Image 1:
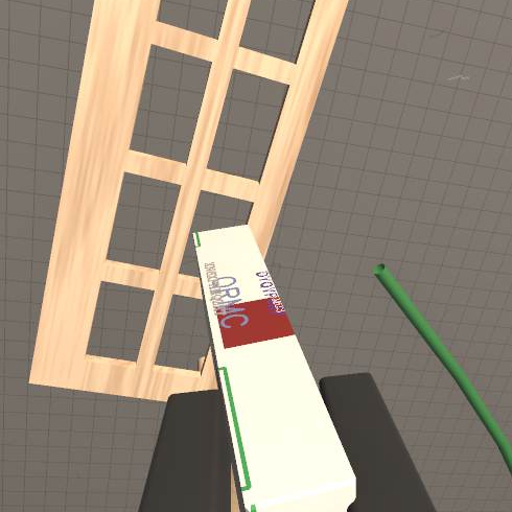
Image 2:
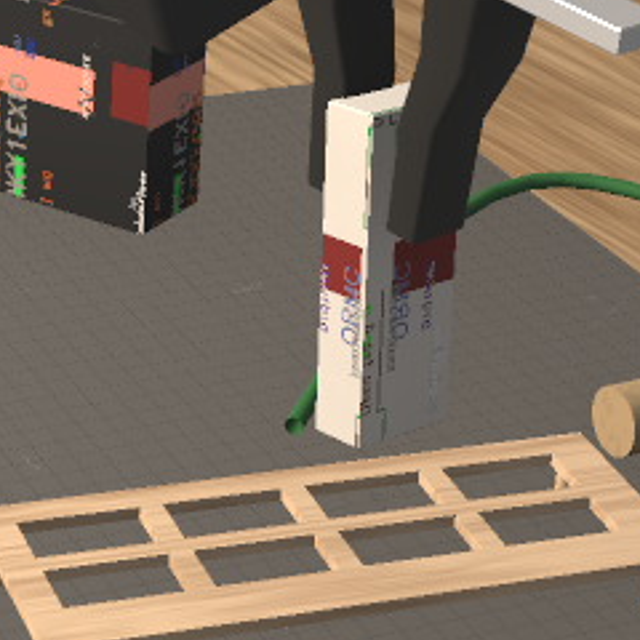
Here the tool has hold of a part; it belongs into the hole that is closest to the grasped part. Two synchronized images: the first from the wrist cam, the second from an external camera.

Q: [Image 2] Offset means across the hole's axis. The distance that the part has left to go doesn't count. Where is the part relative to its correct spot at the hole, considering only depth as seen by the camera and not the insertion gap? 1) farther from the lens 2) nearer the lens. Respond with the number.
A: 1

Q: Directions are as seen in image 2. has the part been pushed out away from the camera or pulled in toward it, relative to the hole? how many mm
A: pushed out away from the camera, 3.5 mm

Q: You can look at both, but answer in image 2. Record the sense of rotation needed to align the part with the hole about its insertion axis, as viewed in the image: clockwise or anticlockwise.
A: clockwise

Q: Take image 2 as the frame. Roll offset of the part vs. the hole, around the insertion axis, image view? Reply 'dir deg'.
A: ccw 21

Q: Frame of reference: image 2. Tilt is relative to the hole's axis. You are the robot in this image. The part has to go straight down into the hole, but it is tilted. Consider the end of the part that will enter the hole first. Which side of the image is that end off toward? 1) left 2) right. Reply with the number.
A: 2

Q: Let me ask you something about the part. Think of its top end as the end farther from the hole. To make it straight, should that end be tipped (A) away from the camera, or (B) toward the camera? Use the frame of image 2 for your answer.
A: B

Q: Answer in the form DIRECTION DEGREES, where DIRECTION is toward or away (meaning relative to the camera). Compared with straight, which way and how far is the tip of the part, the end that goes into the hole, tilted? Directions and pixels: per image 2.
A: toward 5
